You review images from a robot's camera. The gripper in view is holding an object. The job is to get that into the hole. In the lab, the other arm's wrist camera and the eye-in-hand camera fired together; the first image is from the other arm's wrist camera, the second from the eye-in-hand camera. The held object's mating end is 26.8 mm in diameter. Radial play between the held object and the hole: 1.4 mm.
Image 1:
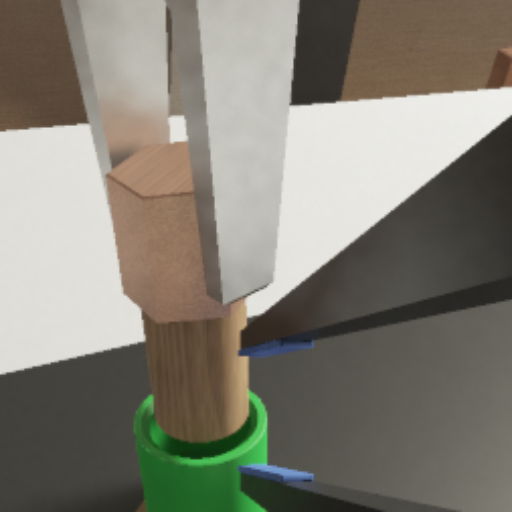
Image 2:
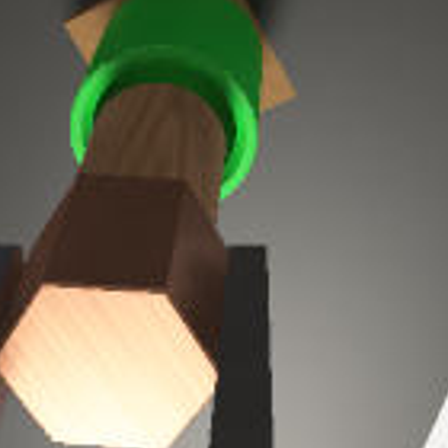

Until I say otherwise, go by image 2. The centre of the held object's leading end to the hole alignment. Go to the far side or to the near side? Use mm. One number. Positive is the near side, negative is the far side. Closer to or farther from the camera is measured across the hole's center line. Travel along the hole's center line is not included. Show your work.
Image 2: tip at [159, 139], hole at [162, 134]
Image 1: tip at [201, 415], hole at [199, 418]
Let g be the gap along the axis, d the offset away from image 2's camera, and s the offset to the right in image 2
s ≈ -0.3 mm
In image 2 it looks 1.2 mm out along the axis: 0.46 g + 0.89 d = 1.2
In image 1 it looks 0.9 mm out along the axis: 0.76 g + 0.2 d + 0.62 s = 0.9
Solving: g = 1.2 mm, d = 0.7 mm
So: +0.7
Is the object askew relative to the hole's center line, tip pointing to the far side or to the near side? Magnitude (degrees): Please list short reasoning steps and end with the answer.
If it were straight, the object would be seen about 28° from end-on
It's seen about 28° from end-on
Its tail end leans 28 - 28 = 0°
So: 0°
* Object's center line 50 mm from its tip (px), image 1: [189, 259]
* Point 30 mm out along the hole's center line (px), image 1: [192, 332]
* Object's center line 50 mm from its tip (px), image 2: [126, 280]
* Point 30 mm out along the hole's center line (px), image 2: [145, 210]
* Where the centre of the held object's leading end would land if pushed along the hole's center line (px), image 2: [160, 137]
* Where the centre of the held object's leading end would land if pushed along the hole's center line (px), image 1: [201, 418]
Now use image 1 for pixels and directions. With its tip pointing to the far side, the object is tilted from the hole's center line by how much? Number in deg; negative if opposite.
0
